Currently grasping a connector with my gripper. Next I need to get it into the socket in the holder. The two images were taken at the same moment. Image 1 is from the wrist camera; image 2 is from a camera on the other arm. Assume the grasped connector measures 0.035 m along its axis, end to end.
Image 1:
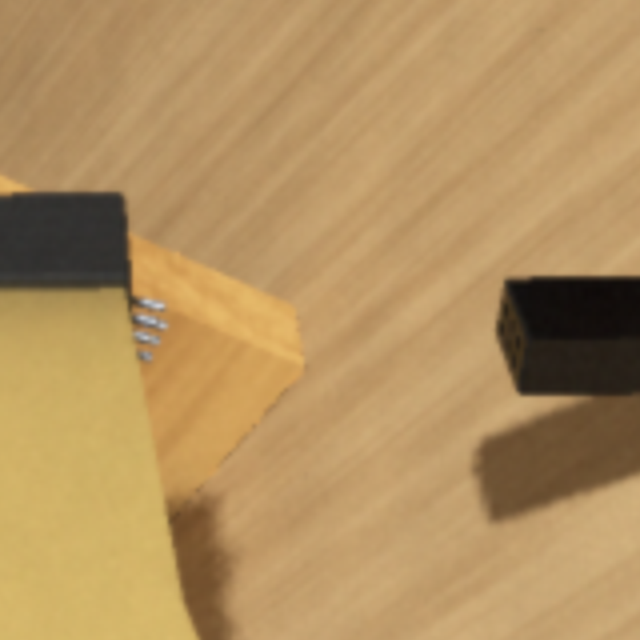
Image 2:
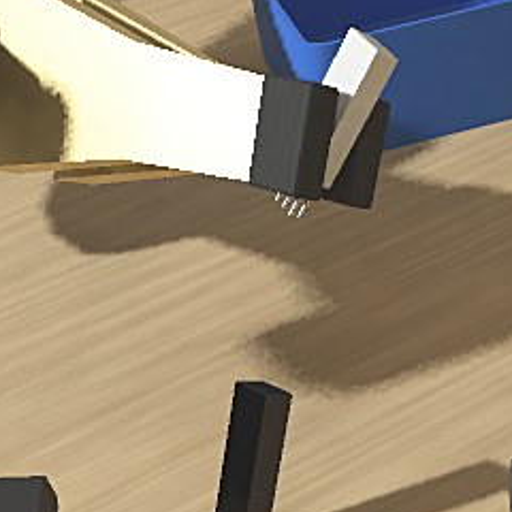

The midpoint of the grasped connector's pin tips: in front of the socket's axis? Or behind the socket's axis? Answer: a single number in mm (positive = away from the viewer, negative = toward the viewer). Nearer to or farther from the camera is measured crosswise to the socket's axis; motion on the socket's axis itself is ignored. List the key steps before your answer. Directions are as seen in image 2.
Image 2: leading end at (288, 208), socket at (264, 386)
Image 1: leading end at (158, 332), socket at (510, 336)
Let g be the gap along the axis, d the offset away from image 2's camera, and s the offset to the right in image 2
s ≈ -1.0 mm
In image 2 it looks 35.8 mm out along the axis: 0.98 g + 0.22 d = 35.8
In image 1 it looks -0.9 mm across the axis (down is positive): 0.99 d + 0.11 s = -0.9
Solving: g = 36.7 mm, d = -0.8 mm
Answer: -0.8

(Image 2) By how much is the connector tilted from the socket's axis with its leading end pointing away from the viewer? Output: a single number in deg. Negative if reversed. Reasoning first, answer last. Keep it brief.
If it were straight, the connector would be seen about 86° from end-on
It's seen about 73° from end-on
Its tail end leans 86 - 73 = 13° toward the viewer, so its leading end points away from the viewer
Answer: 13

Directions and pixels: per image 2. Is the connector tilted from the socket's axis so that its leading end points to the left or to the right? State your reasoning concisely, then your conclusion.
Leading end at (288, 208)
30 mm back along its center line: (361, 68)
If it were straight, that would be at (315, 46)
The difference has a component of 49.1 px to the right
At about 5.32 px/mm, that's 49.1 / 5.32 = 9.2 mm
Its tail end leans asin(9.2 / 30) = 18° that way, so its leading end points to the left
Answer: left

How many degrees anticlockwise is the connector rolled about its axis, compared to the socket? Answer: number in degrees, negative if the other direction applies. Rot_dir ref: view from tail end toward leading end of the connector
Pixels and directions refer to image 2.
-1

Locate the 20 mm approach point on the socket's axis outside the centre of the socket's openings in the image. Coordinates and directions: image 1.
(319, 338)

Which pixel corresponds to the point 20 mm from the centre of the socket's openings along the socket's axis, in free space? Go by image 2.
(279, 292)

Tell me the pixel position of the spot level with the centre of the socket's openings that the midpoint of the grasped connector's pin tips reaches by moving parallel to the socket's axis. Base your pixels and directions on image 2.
(259, 386)

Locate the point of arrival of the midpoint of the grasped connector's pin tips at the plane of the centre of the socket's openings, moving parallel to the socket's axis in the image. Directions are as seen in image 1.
(512, 327)

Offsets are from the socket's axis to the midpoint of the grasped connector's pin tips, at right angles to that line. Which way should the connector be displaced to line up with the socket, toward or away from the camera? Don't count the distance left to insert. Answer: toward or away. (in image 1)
away

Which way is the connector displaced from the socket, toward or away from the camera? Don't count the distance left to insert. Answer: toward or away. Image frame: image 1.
toward
